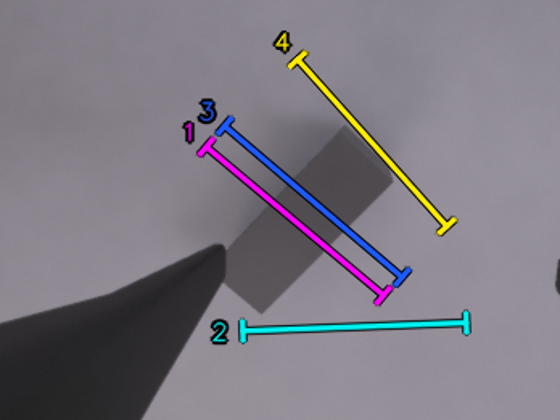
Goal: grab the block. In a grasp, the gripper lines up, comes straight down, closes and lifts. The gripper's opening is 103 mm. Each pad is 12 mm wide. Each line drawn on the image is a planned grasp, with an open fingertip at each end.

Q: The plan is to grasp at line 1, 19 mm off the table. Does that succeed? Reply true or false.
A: true
